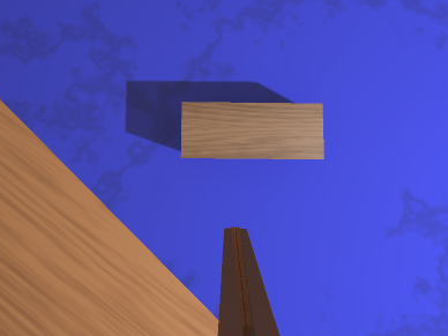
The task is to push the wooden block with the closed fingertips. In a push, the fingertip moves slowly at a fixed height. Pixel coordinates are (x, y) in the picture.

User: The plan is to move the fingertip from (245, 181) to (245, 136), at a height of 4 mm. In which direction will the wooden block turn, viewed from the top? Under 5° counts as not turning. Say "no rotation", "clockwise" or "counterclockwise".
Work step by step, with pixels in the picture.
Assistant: In the picture, it goes mostly up.
The center of mass is at (248, 130).
The push's line passes through the center of mass.
Pushing up, through the center of mass, slides it with almost no turn.
Answer: no rotation
